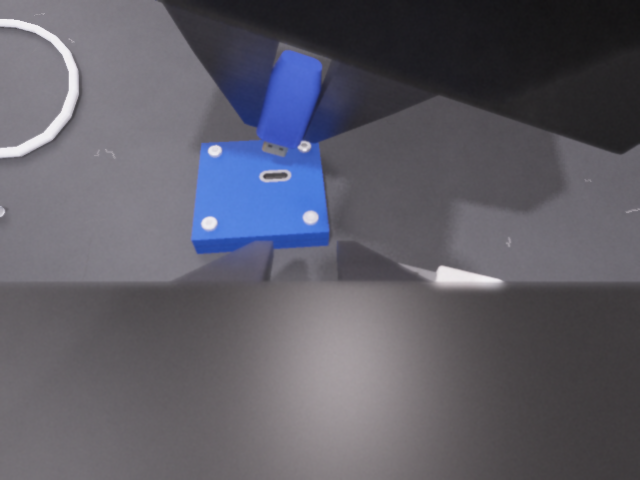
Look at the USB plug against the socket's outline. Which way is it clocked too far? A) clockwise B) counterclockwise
A
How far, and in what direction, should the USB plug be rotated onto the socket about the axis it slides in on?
9 degrees counterclockwise
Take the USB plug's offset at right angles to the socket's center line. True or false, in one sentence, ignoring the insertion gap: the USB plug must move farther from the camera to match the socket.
False, it must not move farther from the camera.
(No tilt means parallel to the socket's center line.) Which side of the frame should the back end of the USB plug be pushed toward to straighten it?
Left
